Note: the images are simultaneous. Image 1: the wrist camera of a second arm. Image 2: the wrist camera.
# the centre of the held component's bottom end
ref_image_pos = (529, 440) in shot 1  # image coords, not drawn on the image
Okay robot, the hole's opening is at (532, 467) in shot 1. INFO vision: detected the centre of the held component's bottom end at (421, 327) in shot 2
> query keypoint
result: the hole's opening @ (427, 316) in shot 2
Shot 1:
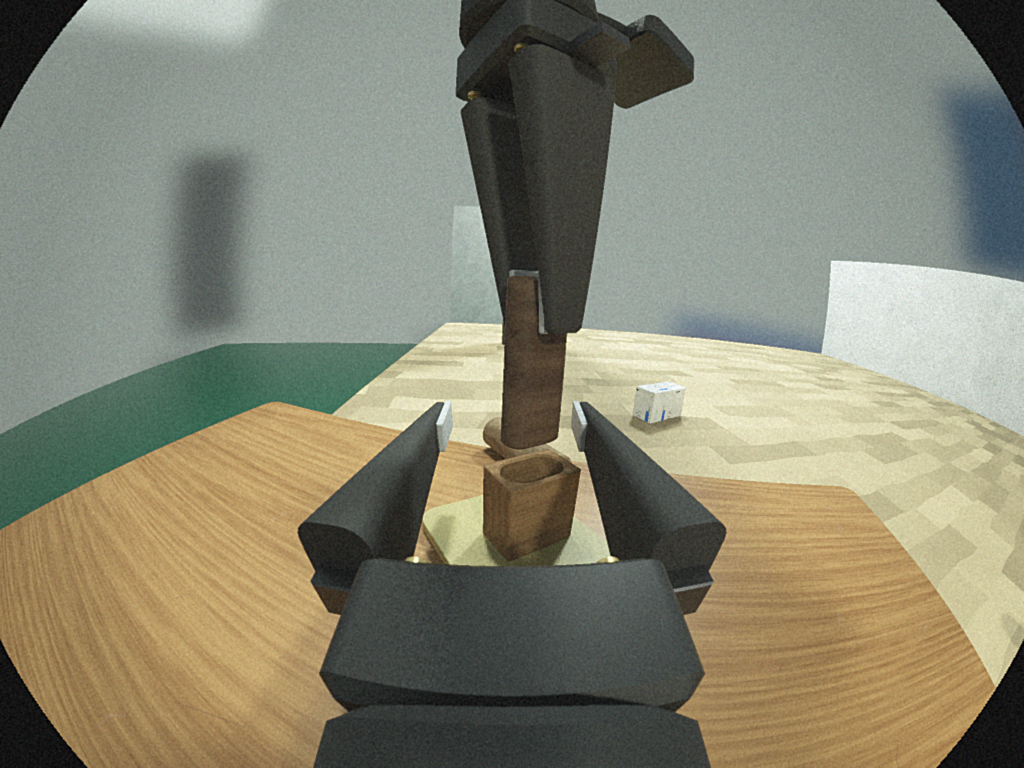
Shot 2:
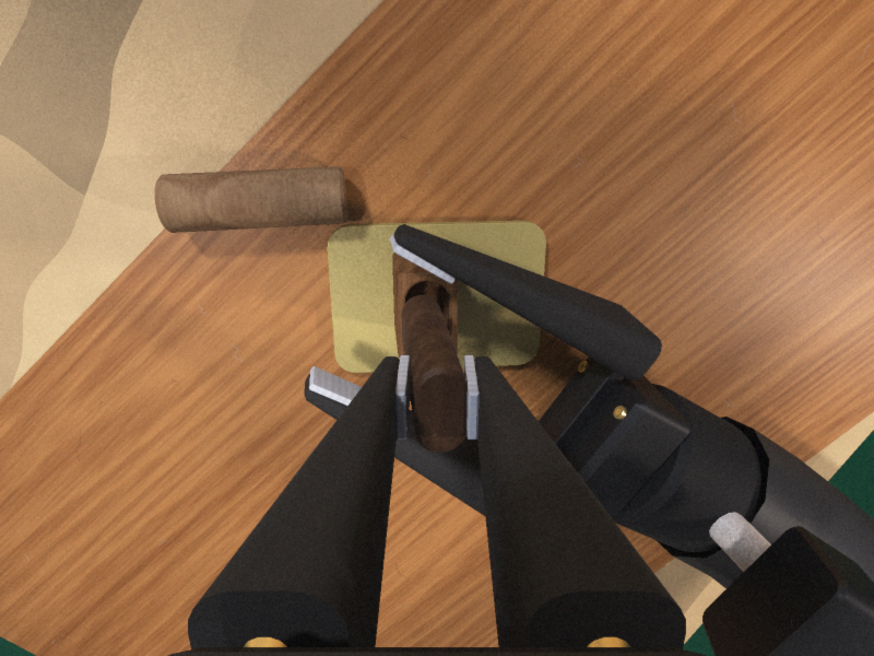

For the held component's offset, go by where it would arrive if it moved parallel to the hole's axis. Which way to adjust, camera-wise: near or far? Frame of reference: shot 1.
Near.
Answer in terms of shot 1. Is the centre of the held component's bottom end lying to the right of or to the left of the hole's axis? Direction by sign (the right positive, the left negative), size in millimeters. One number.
-1.9
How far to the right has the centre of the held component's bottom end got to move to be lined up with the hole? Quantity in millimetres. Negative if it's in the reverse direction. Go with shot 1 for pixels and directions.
1.9
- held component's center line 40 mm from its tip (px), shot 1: (536, 332)
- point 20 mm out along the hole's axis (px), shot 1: (536, 418)
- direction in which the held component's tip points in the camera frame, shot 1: [-0.05, 0.96, 0.27]
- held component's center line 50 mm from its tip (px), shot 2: (437, 396)
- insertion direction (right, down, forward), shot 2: [-0.11, -0.35, 0.93]
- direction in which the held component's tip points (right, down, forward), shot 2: [-0.11, -0.35, 0.93]
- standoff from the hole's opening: 10.0 mm
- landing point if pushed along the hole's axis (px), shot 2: (418, 317)
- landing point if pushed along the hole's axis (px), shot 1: (528, 463)
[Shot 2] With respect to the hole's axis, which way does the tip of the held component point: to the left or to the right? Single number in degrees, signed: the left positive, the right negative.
0
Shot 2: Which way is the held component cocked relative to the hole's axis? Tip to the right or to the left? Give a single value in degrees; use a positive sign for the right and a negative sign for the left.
0
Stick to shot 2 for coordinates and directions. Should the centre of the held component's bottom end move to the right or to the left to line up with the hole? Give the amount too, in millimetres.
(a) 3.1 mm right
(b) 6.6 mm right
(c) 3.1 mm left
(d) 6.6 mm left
a
